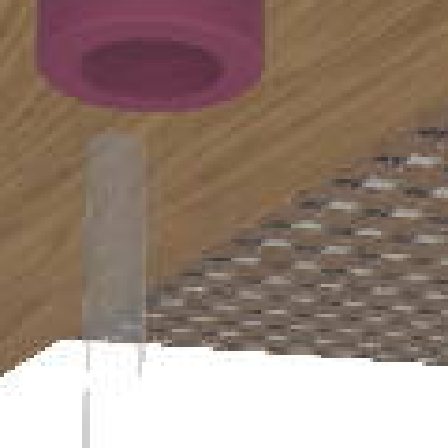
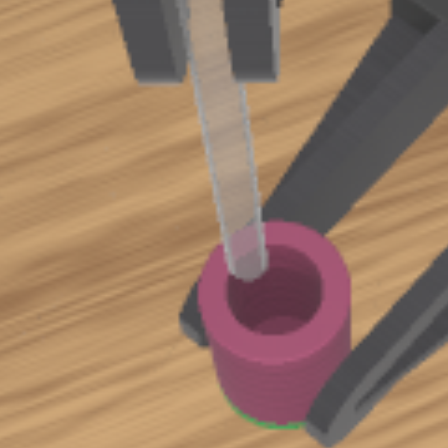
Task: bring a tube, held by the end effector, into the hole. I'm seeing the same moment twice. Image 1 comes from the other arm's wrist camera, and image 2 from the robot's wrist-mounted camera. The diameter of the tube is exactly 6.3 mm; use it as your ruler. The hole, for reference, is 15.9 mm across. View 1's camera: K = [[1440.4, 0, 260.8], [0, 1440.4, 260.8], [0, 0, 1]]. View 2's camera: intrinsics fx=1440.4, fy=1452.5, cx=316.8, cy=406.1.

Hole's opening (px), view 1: x=151, y=70
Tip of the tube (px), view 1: x=117, y=142
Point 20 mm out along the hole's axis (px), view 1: x=149, y=247
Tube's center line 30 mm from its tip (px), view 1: x=113, y=418
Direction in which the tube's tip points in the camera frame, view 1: [-0.02, -0.96, 0.28]
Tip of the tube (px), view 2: x=247, y=262
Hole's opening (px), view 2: x=274, y=289
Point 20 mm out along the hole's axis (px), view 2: x=267, y=234
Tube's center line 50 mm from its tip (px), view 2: x=219, y=89
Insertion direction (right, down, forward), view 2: [0.02, 0.33, 0.94]
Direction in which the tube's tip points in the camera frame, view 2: [0.02, 0.33, 0.94]
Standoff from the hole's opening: 7.7 mm
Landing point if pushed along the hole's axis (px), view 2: x=250, y=282
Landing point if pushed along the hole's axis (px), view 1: x=118, y=76

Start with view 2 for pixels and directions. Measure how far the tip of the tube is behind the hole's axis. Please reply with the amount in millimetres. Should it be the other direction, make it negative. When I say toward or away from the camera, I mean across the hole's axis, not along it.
+1.8

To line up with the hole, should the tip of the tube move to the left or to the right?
Right

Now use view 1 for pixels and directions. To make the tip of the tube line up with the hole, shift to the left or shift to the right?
Right
